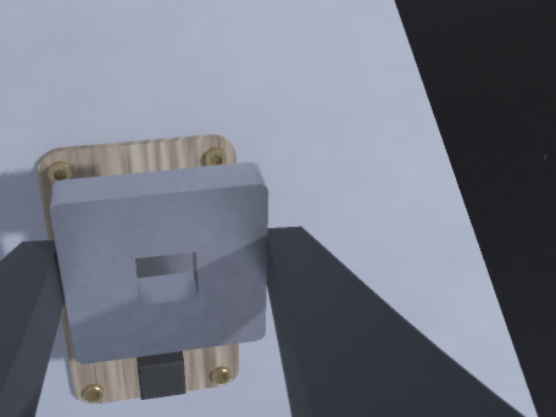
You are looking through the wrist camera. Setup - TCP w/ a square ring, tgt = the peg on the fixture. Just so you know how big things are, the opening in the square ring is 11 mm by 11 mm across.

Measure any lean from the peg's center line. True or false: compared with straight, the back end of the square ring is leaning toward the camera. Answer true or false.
false

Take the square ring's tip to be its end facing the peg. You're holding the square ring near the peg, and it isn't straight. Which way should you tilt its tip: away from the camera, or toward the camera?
away

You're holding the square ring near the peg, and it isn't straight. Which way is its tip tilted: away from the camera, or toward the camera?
toward

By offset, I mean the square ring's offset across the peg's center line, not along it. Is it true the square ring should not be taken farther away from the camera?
No

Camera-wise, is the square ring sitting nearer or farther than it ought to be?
nearer
